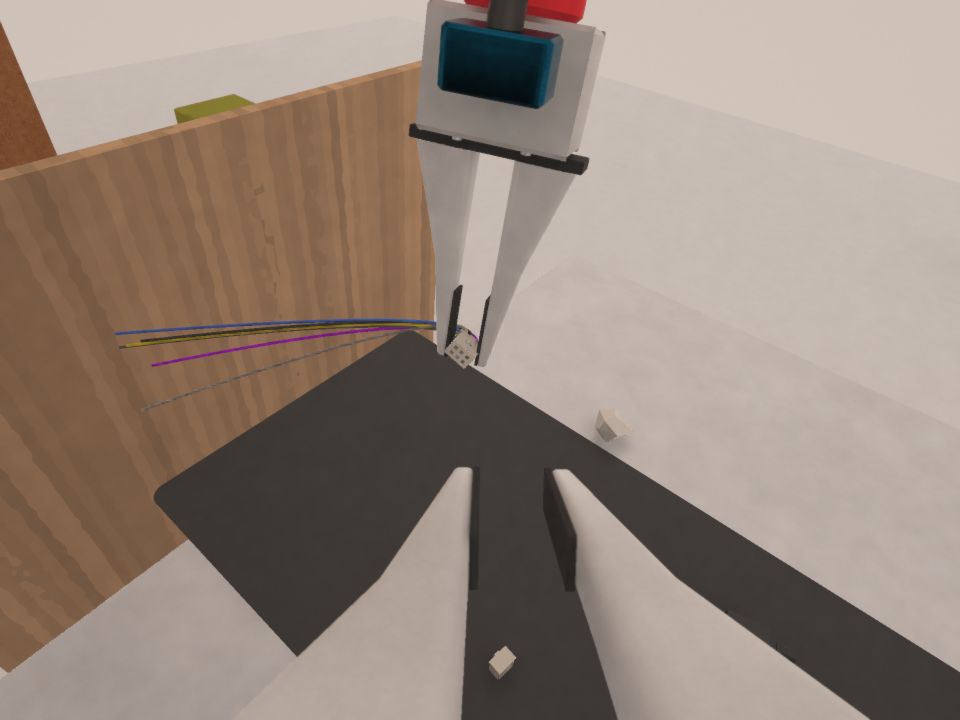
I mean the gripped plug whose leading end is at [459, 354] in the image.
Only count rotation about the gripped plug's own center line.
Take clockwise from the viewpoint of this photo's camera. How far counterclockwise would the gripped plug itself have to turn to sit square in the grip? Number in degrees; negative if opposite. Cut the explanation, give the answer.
29
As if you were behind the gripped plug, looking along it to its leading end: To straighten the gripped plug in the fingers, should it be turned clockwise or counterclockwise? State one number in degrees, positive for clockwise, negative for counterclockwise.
29
